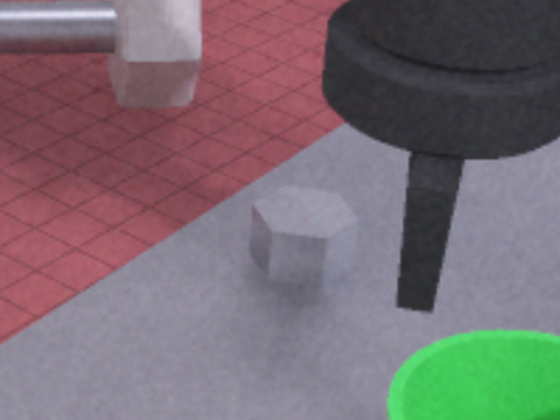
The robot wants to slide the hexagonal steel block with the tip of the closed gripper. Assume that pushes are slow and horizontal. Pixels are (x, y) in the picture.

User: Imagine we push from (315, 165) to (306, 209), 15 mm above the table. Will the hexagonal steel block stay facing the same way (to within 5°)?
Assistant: Yes.
